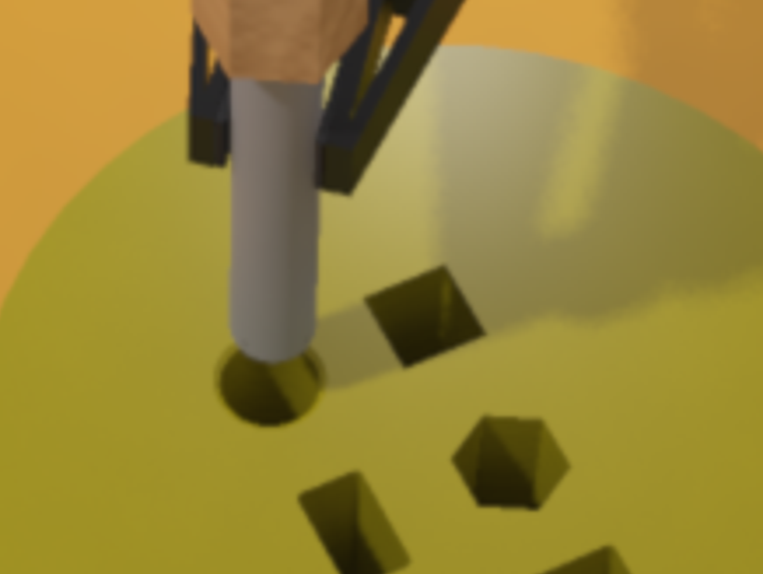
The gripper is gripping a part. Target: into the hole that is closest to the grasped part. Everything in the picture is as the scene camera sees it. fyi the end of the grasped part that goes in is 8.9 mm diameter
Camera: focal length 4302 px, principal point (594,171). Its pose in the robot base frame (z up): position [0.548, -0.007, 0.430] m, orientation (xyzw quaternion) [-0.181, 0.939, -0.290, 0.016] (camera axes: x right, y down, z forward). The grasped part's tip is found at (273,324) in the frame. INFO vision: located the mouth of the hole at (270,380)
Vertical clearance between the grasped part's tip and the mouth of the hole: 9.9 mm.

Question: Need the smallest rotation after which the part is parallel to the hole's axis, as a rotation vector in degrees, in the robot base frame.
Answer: [0, 0, 0]

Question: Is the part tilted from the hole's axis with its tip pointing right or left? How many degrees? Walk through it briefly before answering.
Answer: Tip at (273,324)
50 mm back along its center line: (278,45)
If it were straight, that would be at (280,45)
The difference has a component of 1.7 px left
At about 10.71 px/mm, that's 1.7 / 10.71 = 0.2 mm
Its top leans asin(0.2 / 50) = 0° that way
Final answer: 0 degrees

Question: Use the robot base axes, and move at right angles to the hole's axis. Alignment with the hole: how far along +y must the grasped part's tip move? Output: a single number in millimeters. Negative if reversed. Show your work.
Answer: Move right ≈ -0.2 mm, along [-0.93, -0.37, 0.00]
Move to the far side ≈ -0.8 mm, along [0.37, -0.93, 0.00]
y: -0.2 × -0.37 + -0.8 × -0.93 = 0.8 mm
Final answer: 0.8

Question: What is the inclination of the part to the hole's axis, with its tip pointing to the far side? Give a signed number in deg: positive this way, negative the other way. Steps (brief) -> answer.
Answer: Tip at (273,324)
50 mm back along its center line: (278,45)
If it were straight, that would be at (280,45)
The difference has a component of 0.4 px to the far side
At about 8.74 px/mm, that's 0.4 / 8.74 = 0.0 mm
Its top leans asin(0.0 / 50) = 0° that way
Final answer: 0

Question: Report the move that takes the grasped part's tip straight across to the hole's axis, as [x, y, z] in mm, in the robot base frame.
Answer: [-0.1, 0.8, 0.0]

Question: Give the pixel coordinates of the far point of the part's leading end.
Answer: (273,288)

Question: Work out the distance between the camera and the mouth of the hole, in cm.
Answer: 45.4 cm

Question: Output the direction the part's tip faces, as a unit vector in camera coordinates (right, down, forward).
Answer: [-0.07, 0.55, 0.83]

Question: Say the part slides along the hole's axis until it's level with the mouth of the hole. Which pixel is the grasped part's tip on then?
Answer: (271,374)
